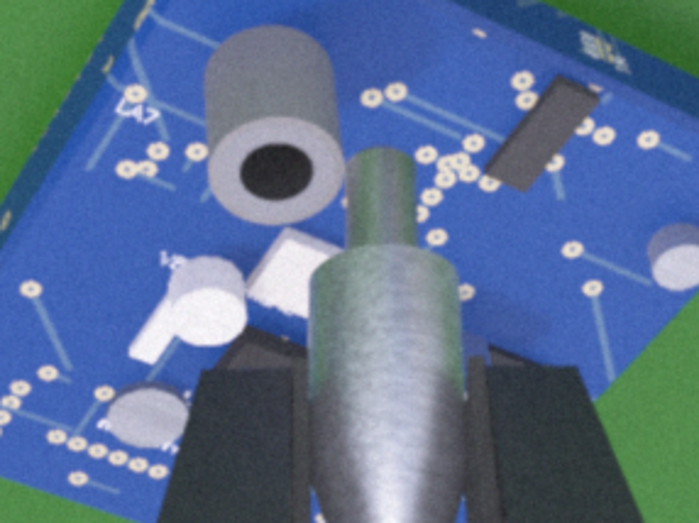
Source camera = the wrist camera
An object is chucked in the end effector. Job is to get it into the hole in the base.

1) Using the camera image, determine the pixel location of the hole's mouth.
[276, 172]

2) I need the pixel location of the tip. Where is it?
[380, 158]

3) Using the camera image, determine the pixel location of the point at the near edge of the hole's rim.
[272, 142]

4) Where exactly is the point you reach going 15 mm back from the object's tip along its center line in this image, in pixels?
[384, 330]

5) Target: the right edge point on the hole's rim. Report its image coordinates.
[313, 167]

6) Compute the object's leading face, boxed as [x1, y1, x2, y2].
[355, 145, 405, 172]

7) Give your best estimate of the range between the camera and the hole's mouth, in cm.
15.9 cm

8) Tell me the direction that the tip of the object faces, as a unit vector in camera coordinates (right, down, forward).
[0.00, -0.90, 0.44]

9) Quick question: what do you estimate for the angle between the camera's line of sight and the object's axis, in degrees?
57

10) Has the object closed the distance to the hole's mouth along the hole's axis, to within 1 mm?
Yes

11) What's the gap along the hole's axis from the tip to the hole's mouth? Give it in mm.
1 mm

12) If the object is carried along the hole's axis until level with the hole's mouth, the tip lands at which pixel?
[379, 152]

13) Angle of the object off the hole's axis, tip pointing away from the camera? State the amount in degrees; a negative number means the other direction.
-18

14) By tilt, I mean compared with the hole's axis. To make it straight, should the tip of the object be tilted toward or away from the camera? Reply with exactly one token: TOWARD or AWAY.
AWAY

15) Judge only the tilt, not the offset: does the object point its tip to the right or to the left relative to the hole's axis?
Right

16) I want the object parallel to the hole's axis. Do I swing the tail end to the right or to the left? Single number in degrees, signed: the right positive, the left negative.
5

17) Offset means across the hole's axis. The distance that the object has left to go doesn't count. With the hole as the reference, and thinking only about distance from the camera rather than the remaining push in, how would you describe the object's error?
Closer to the camera than the target

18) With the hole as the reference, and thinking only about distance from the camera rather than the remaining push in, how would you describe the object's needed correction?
Further from the camera

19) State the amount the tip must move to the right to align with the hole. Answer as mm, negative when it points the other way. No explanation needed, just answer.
-8

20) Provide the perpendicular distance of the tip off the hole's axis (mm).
8
